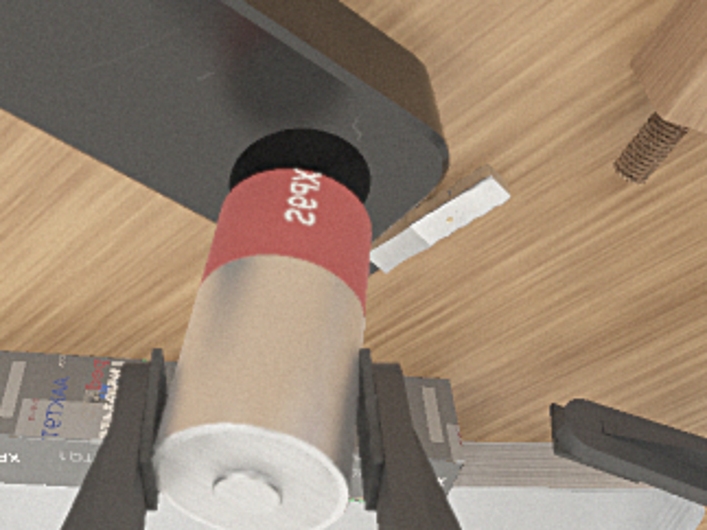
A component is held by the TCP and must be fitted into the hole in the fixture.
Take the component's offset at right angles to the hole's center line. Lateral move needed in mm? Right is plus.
1 mm
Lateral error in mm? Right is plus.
-1 mm
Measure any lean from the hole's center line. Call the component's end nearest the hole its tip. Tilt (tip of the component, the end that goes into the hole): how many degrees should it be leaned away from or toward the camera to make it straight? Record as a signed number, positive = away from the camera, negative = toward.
-1.6°
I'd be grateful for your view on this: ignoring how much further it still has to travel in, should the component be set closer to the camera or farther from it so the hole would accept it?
farther
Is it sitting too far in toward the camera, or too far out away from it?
Too far in toward the camera
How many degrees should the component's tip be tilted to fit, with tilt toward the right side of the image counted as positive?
-8.5°
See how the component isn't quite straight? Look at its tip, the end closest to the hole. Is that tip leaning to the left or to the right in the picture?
Right
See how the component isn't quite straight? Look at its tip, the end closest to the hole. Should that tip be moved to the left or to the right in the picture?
Left
